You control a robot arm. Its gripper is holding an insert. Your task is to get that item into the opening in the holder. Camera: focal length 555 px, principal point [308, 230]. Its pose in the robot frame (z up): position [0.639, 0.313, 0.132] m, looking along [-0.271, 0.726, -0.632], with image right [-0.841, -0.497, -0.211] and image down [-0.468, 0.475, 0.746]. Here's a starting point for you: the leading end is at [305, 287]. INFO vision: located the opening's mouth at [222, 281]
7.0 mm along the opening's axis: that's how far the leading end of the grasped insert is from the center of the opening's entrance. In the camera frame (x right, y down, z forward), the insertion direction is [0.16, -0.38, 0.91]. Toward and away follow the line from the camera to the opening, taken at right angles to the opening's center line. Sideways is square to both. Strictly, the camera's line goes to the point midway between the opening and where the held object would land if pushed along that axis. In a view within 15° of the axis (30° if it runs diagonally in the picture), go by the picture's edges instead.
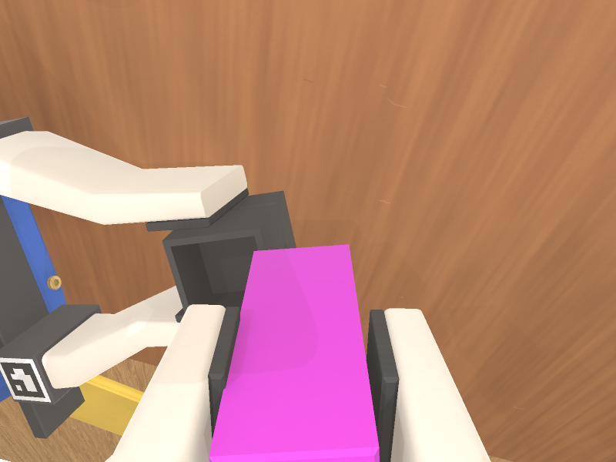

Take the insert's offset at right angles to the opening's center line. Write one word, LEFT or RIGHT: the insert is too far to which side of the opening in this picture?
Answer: RIGHT
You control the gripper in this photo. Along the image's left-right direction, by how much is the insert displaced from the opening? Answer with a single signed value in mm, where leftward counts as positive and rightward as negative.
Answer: -16.2 mm
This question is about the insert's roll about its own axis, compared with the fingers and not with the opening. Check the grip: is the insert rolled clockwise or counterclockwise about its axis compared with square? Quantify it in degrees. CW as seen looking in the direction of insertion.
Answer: 6° counterclockwise
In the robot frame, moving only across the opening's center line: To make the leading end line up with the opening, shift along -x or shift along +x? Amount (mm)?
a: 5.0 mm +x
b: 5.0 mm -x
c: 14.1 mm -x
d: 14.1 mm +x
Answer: d
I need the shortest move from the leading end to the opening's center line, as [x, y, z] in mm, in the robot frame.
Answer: [14.1, 13.8, 3.1]
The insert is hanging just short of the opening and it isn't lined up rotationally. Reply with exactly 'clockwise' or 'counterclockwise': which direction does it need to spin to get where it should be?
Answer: counterclockwise
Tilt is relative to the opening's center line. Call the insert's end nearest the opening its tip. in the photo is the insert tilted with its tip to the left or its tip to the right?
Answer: left
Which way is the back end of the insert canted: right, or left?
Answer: It's canted right.
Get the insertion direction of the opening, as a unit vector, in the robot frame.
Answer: [-0.20, 0.41, -0.89]
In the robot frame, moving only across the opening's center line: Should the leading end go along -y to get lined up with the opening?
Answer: no
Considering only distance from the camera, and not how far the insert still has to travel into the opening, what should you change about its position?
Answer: Move it farther from the camera
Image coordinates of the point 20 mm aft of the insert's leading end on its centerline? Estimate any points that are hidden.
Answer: [304, 346]
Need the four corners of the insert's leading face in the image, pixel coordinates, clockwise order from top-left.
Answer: [257, 252], [345, 246], [350, 321], [267, 327]
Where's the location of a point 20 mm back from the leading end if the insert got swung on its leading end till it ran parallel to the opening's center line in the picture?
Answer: [286, 343]
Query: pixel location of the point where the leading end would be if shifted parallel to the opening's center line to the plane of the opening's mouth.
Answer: [310, 272]
